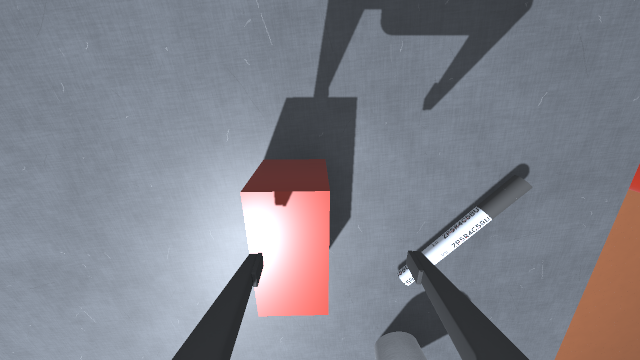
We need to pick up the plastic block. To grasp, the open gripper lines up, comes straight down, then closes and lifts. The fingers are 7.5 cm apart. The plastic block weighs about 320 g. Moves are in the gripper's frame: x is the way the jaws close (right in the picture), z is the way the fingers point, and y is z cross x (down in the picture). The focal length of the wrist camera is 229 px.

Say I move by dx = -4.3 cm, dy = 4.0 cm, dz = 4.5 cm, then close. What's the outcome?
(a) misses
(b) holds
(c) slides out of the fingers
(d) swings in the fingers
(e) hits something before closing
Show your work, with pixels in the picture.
Open fingertips: (223, 260) and (321, 259)
Their height above the table: 4.7 cm
Way in: a finger hits the plastic block at (324, 281).
Answer: e

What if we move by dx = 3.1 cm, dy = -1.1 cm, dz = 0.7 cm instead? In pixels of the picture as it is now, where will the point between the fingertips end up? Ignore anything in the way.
(392, 230)

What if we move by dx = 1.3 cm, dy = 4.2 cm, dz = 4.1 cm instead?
(346, 264)
